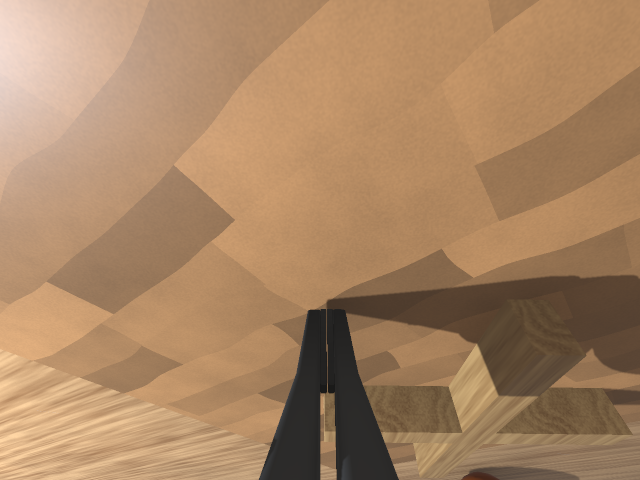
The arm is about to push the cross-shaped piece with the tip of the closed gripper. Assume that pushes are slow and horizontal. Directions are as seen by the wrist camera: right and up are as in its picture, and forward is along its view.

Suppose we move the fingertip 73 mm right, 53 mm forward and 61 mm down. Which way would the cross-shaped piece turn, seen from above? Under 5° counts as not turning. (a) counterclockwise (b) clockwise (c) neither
c

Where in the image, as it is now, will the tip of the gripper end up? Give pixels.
(459, 403)

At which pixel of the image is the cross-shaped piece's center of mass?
(465, 414)

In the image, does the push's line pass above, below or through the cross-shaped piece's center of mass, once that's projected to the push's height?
Through it
